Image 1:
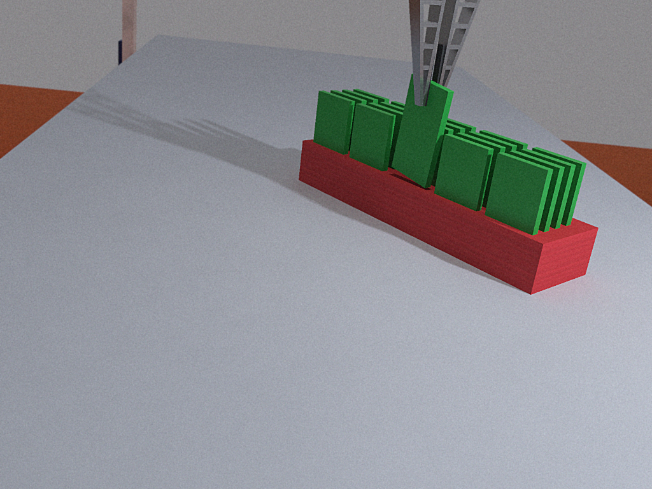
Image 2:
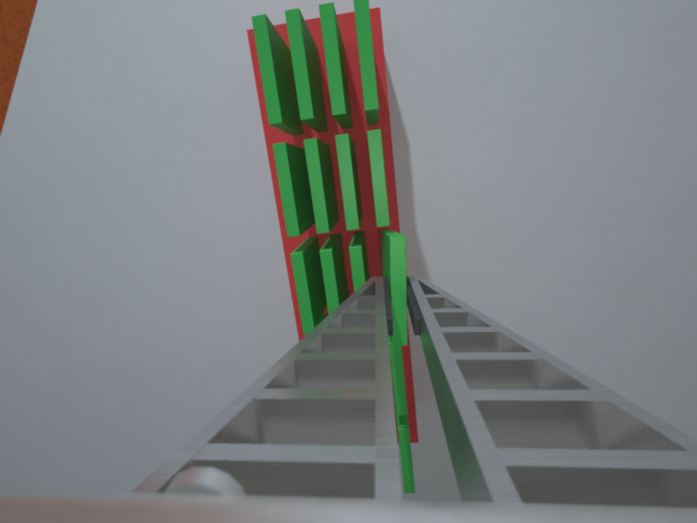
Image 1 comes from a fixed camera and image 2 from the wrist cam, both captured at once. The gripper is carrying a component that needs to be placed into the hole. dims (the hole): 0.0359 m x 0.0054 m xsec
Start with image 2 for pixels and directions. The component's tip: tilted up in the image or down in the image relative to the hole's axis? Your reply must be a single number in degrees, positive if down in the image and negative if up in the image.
+7

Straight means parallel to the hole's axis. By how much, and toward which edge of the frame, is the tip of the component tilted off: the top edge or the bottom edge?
7° toward the bottom edge

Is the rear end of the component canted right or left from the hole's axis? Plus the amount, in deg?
right, 1°

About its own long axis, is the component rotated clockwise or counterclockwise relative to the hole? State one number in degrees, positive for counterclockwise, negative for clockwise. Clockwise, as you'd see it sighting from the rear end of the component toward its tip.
-5

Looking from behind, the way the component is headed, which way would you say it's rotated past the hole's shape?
Clockwise.

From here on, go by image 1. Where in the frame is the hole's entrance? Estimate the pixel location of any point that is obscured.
(409, 181)

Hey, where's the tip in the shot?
(410, 176)

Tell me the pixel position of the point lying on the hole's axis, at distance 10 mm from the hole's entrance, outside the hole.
(412, 167)

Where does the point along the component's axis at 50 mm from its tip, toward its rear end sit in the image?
(426, 106)

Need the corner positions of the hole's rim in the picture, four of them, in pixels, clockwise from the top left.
(388, 174), (394, 173), (431, 189), (426, 190)

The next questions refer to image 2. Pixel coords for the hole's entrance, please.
(386, 263)

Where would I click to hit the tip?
(386, 265)

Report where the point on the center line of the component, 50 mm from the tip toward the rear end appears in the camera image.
(394, 283)

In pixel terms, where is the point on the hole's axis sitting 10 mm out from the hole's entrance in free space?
(387, 268)

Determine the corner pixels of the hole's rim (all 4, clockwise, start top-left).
(377, 229), (388, 228), (394, 296), (384, 296)

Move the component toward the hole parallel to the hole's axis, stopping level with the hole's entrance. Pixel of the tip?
(386, 263)

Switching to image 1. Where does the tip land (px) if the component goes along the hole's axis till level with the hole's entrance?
(409, 181)
